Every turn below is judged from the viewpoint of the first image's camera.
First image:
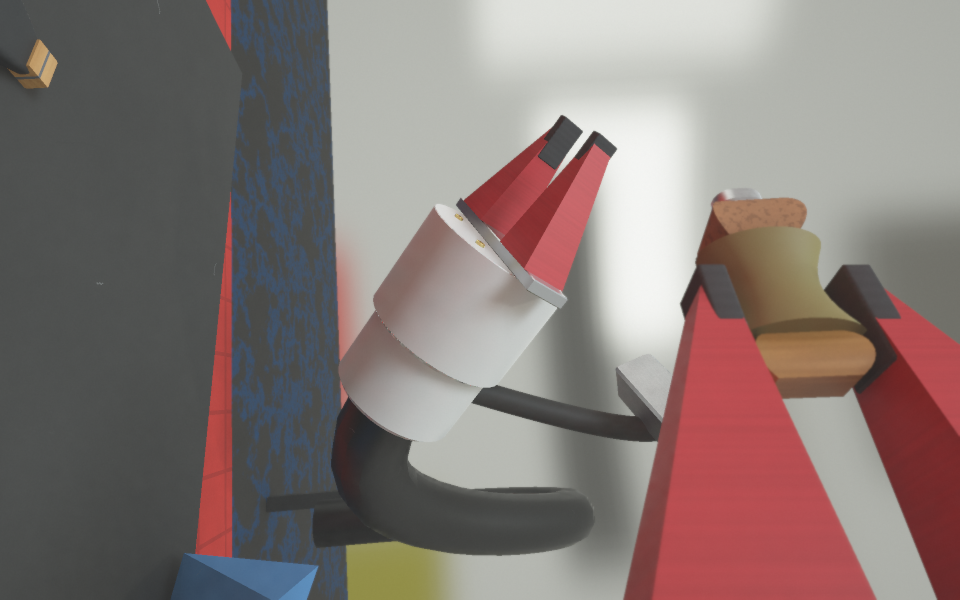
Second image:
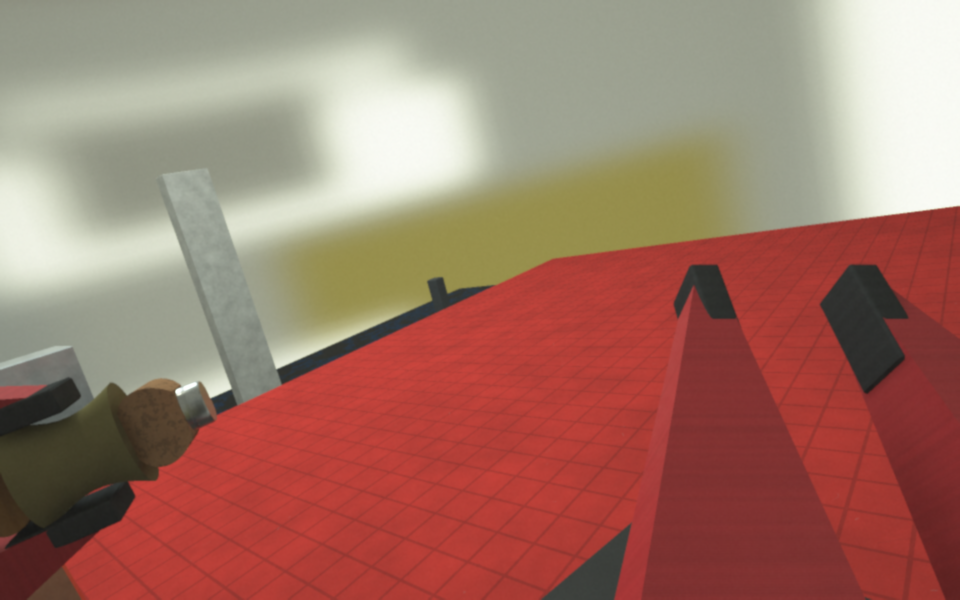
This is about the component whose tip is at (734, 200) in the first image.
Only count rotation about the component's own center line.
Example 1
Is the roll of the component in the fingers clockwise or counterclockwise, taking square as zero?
Counterclockwise
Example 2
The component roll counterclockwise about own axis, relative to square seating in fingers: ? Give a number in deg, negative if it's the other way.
+5
